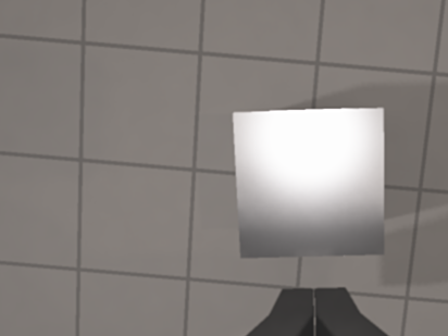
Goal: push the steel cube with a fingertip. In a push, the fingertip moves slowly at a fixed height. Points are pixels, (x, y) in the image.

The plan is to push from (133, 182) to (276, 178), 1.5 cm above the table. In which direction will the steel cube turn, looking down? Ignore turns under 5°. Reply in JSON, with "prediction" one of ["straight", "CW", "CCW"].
{"prediction": "straight"}

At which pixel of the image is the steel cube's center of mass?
(310, 177)

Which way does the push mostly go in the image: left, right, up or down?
right
